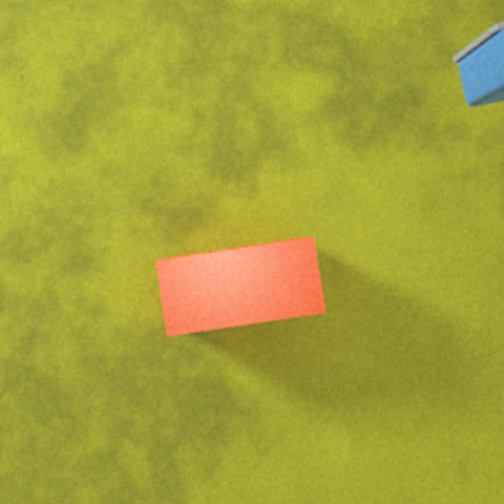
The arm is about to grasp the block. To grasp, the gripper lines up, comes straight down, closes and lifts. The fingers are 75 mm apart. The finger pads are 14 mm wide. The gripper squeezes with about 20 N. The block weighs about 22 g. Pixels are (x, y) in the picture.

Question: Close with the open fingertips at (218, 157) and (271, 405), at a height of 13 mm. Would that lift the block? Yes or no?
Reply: Yes
